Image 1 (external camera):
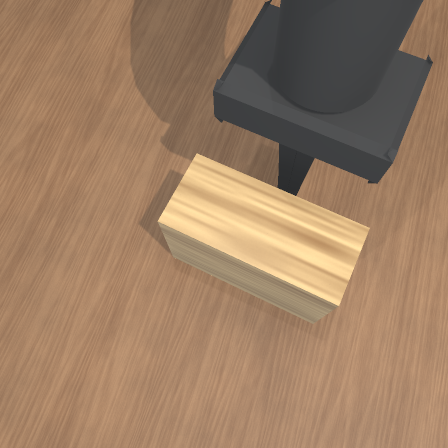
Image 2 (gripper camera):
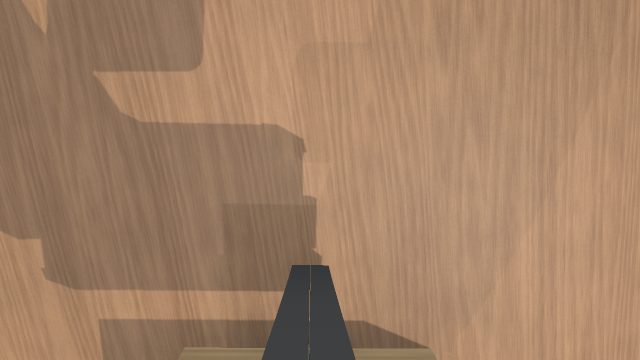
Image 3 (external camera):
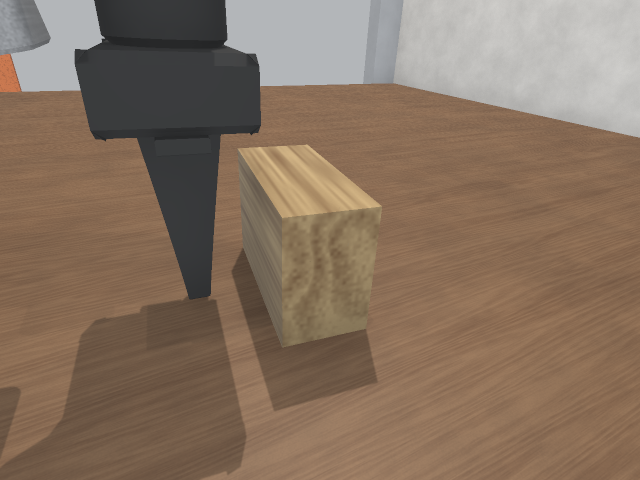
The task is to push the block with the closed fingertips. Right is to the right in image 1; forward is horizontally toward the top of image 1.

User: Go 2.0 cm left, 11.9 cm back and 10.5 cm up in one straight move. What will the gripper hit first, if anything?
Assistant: The block
